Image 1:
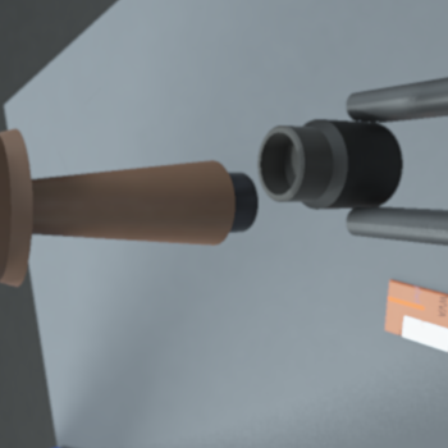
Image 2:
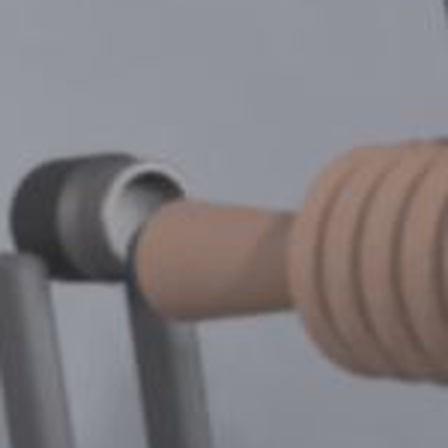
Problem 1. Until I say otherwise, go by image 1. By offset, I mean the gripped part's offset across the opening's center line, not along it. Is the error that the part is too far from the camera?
No
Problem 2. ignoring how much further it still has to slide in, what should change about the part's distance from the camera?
make it farther
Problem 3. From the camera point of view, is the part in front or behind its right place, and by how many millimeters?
In front, 4.1 mm
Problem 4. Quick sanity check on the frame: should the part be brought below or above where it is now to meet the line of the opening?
Above
